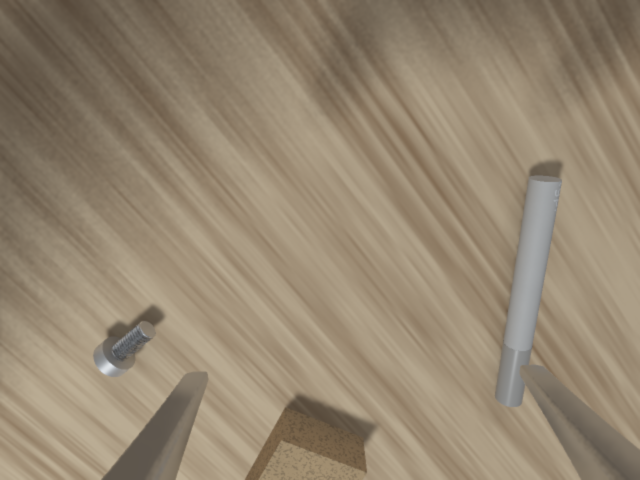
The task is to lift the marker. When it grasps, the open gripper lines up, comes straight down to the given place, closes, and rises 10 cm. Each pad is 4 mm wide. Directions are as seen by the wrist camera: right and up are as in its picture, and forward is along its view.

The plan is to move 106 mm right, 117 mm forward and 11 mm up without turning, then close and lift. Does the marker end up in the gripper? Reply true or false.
false

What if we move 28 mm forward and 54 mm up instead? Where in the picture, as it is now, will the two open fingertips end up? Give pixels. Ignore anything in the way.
(227, 206) and (485, 199)

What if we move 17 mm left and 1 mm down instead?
(152, 380) and (463, 373)

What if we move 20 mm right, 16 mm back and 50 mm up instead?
(268, 206) and (622, 197)

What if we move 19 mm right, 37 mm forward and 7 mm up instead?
(281, 328) and (527, 323)

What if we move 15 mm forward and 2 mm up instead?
(218, 358) and (500, 352)

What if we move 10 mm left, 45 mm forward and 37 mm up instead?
(209, 249) and (444, 244)

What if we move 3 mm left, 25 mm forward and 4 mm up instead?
(217, 342) and (480, 337)
